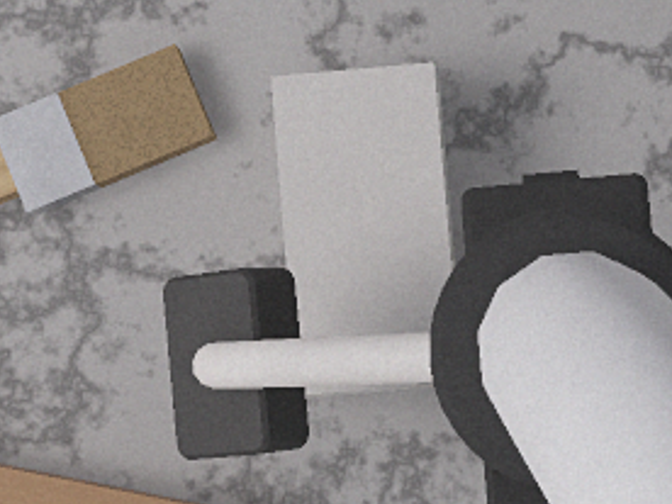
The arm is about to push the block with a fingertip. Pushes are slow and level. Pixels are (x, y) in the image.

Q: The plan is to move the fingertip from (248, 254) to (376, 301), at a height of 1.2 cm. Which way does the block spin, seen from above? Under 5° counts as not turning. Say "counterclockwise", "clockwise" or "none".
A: counterclockwise
